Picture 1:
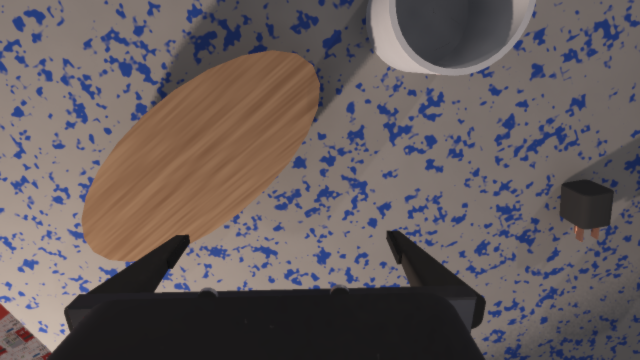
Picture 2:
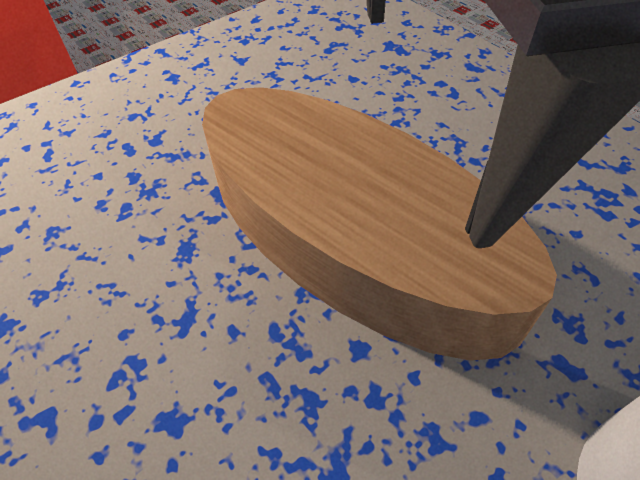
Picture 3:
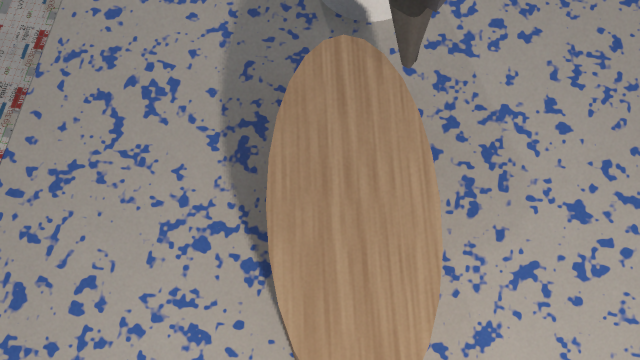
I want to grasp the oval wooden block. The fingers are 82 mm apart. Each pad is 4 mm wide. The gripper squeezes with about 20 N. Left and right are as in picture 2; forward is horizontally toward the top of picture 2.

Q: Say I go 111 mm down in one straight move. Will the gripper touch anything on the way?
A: Yes
